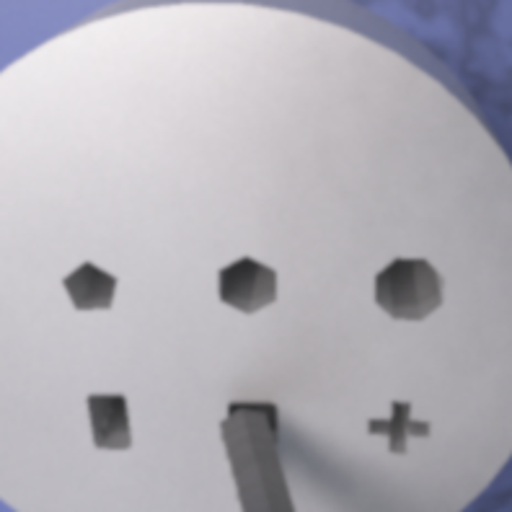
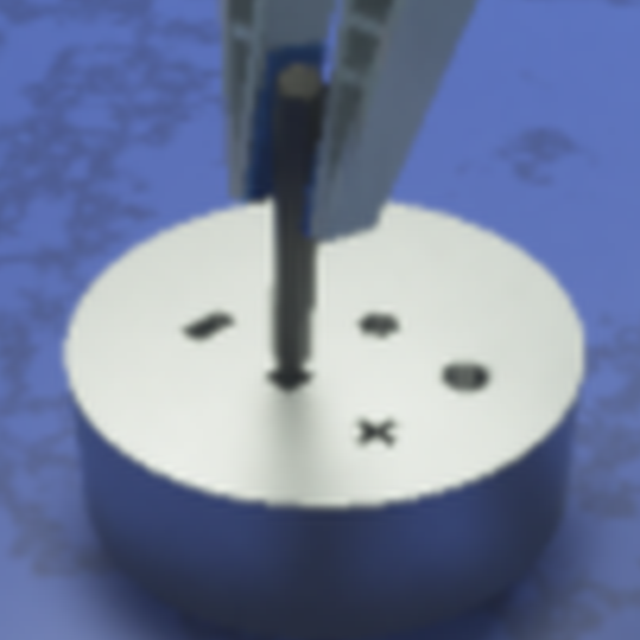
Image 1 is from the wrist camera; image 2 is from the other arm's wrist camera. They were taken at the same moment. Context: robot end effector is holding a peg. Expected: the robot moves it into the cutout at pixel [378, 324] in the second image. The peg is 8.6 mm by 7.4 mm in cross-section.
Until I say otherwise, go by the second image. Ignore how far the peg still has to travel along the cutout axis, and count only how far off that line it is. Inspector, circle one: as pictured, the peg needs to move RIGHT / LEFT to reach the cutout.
Right
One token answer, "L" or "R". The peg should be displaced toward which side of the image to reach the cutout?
R
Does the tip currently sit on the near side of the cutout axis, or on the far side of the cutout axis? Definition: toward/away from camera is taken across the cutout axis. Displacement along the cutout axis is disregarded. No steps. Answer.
Near side
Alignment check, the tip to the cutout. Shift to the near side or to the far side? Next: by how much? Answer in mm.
Far side, 15.2 mm
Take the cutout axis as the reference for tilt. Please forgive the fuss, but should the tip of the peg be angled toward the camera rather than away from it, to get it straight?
Yes
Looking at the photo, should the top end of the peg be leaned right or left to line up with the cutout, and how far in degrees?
Left, 2°
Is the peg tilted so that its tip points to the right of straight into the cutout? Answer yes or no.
no
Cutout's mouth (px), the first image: (247, 285)
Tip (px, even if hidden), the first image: (242, 425)
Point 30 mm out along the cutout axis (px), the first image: (225, 389)
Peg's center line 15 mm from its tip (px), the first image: (262, 495)
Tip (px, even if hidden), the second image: (291, 356)
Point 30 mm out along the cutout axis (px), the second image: (381, 198)
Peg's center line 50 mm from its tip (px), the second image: (296, 196)
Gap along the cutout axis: 3.3 mm
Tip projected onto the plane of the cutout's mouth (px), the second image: (291, 369)
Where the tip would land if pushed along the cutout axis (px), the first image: (244, 414)
